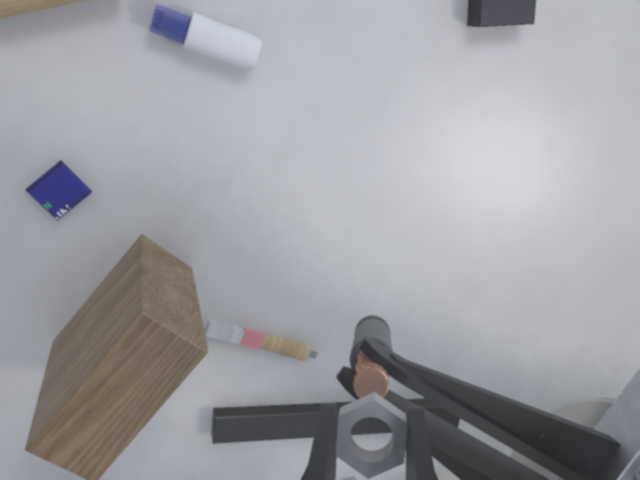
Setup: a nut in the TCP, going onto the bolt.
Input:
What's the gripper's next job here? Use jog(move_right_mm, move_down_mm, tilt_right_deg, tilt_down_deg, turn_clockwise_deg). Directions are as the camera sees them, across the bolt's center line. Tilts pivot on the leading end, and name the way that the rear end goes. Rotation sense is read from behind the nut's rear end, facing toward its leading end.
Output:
jog(-0.2, -5.6, 0, 0, 0)
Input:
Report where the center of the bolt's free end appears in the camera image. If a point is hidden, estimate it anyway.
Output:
(371, 384)
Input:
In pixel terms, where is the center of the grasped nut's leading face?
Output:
(371, 429)
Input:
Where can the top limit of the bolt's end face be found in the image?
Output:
(371, 367)
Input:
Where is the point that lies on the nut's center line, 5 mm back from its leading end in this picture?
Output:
(371, 436)
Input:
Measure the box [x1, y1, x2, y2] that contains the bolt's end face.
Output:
[353, 367, 388, 402]
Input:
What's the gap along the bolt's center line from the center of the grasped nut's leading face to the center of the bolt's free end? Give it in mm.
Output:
Unclear from nearly end-on: roughly 5 to 21 mm. A look from the side would settle it.
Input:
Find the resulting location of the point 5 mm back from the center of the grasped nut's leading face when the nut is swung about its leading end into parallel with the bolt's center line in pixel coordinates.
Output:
(371, 436)
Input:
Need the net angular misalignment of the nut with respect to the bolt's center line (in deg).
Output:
0 deg
